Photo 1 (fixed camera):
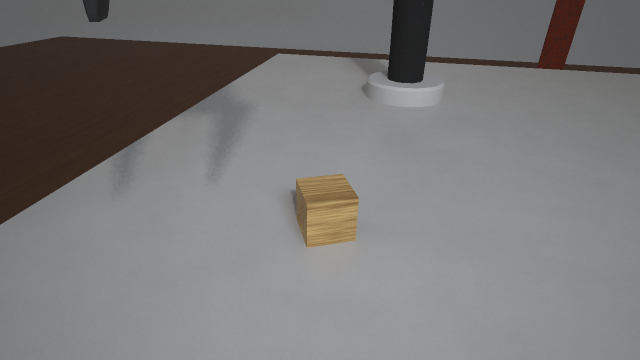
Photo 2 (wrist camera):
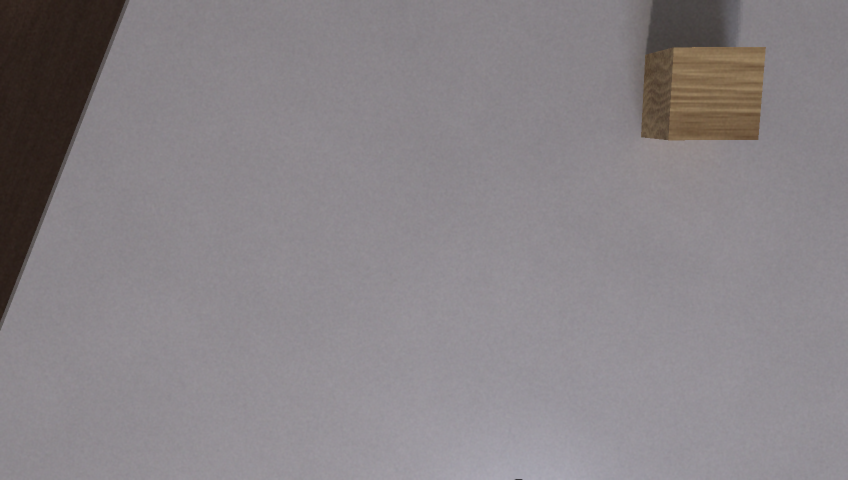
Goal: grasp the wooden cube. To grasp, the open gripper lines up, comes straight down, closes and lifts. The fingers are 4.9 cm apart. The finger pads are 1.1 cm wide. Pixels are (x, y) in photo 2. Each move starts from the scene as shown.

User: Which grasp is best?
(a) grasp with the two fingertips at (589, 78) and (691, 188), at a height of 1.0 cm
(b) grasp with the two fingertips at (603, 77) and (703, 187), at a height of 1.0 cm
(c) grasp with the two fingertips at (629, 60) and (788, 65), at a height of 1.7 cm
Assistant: (c)
